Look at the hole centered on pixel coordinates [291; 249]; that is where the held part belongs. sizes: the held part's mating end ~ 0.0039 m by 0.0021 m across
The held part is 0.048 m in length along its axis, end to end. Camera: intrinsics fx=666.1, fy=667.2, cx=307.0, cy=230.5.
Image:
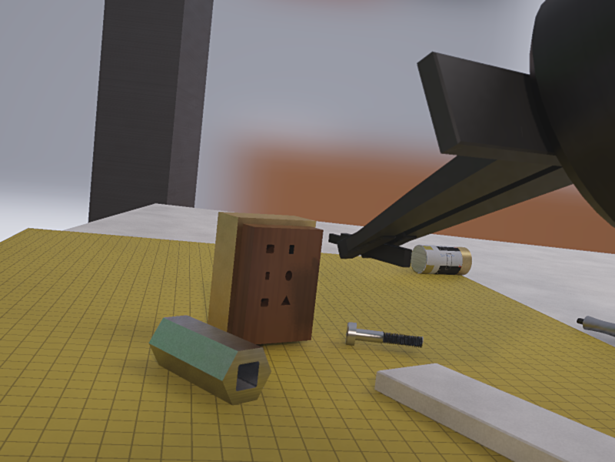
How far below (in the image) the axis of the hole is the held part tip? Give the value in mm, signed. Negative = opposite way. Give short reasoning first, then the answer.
Tip at (330, 237), hole at (291, 249)
Gap along the axis ≈ 29.5 mm
Pushed straight in, it lands at (293, 227)
Its miss has a component of 21.3 px toward the top of the picture
Scale that way ≈ 2.16 px/mm
Offset = 21.3 / 2.16 = 9.9 mm
Final answer: -9.9

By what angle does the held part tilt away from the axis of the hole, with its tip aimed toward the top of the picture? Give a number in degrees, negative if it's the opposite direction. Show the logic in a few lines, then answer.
Tip at (330, 237)
30 mm back along its center line: (375, 249)
If it were straight, that would be at (375, 249)
The difference has a component of 0.0 px toward the bottom of the picture
At about 2.57 px/mm, that's 0.0 / 2.57 = 0.0 mm
Its tail end leans asin(0.0 / 30) = 0° that way
Final answer: 0

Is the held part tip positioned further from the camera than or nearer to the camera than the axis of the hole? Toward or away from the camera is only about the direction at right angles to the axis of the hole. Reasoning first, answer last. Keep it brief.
Tip at (330, 237), hole at (291, 249)
Gap along the axis ≈ 29.5 mm
Pushed straight in, it lands at (293, 227)
Its miss has a component of 4.6 px nearer to the camera
Scale that way ≈ 1.78 px/mm
Offset = 4.6 / 1.78 = 2.6 mm
Final answer: nearer

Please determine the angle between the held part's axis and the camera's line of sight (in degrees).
37

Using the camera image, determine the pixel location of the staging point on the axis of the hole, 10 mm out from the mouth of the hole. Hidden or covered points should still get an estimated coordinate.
(303, 253)

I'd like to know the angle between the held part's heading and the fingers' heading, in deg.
28

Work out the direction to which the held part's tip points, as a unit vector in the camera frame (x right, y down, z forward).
[-0.56, -0.15, 0.82]

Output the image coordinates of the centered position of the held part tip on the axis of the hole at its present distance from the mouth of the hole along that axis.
(328, 261)
